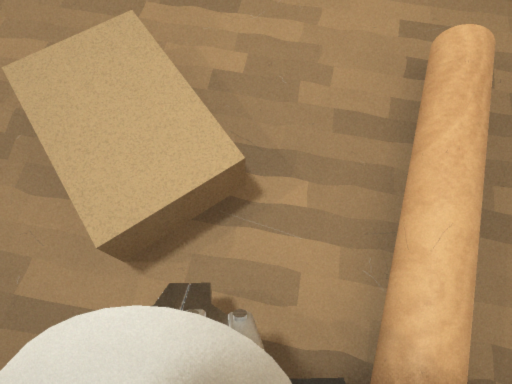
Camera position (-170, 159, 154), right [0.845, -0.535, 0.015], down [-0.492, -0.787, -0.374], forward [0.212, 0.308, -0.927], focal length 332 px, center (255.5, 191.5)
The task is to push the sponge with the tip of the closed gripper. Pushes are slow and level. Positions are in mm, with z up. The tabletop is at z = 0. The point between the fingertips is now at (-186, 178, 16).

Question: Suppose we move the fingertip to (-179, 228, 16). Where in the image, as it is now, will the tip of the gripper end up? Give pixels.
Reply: (152, 196)

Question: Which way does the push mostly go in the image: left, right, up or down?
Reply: up

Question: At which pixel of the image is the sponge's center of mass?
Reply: (128, 128)

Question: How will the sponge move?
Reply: It slides along with almost no turn.

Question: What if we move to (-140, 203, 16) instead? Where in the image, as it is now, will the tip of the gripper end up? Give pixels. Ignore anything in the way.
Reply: (255, 198)

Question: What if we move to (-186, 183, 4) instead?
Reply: (190, 298)
